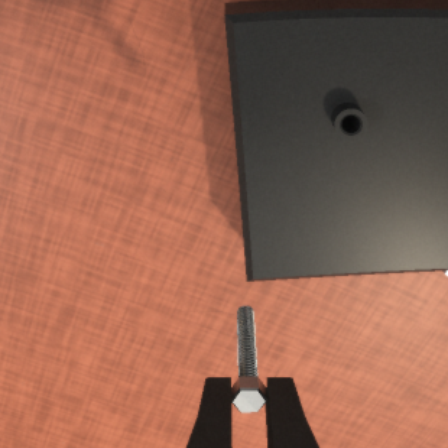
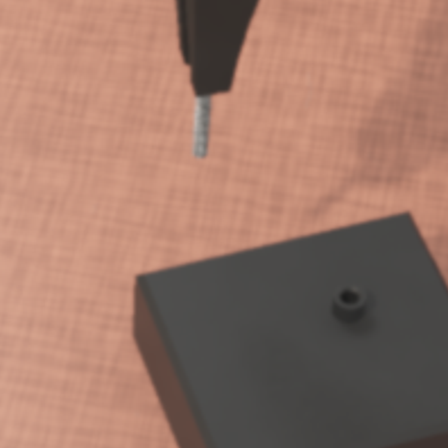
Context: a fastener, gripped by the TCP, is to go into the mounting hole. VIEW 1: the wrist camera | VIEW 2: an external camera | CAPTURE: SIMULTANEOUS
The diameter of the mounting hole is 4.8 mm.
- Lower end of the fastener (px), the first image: (245, 312)
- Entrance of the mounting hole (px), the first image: (351, 124)
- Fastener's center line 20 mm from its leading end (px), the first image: (247, 365)
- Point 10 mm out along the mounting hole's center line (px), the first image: (358, 137)
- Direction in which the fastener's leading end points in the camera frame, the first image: [0.00, -0.62, 0.78]
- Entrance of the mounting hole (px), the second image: (350, 296)
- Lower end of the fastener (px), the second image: (200, 153)
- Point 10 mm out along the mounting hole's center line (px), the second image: (353, 270)
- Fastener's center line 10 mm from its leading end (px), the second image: (202, 125)
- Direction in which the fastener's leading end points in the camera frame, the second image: [0.04, 0.56, 0.83]
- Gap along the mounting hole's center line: 33.0 mm
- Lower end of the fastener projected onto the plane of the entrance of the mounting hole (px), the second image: (194, 241)
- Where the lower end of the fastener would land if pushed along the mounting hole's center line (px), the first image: (242, 245)
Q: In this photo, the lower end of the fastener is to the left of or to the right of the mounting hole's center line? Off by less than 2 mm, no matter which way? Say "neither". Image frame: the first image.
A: Left
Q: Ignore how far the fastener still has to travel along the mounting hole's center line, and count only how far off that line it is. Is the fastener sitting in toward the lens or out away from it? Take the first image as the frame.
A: out
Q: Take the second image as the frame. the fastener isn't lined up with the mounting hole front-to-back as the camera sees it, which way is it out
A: back, away from the camera
